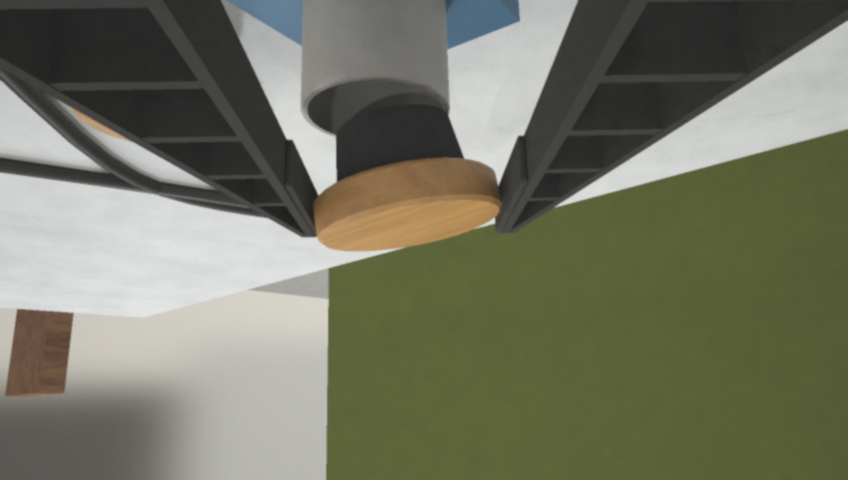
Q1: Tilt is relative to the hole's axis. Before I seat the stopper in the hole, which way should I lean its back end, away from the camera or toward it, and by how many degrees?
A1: Toward the camera, by 2.1 degrees.
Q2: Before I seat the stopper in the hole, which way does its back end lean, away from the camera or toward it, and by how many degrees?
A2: Away from the camera, by 2.1 degrees.
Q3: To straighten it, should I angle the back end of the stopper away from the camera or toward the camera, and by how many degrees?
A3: Toward the camera, 2.1 degrees
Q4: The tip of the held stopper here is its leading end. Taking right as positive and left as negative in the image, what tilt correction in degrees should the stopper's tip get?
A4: 9.3°
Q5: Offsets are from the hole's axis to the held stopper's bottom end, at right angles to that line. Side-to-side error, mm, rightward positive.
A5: 4 mm
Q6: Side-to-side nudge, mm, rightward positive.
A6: -4 mm
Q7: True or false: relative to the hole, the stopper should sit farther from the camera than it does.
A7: False
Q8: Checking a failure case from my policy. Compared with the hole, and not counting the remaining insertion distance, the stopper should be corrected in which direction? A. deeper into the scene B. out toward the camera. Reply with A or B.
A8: B
